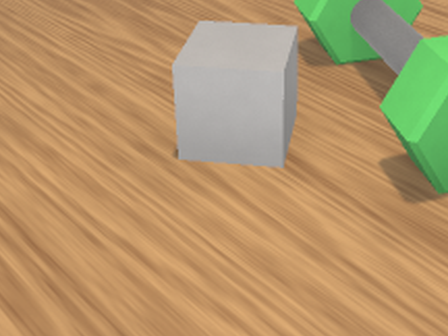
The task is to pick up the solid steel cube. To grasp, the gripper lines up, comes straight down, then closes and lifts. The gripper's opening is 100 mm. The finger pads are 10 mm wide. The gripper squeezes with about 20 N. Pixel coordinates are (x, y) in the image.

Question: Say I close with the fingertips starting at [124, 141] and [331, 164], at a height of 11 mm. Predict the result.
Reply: It slips out as the fingers close.
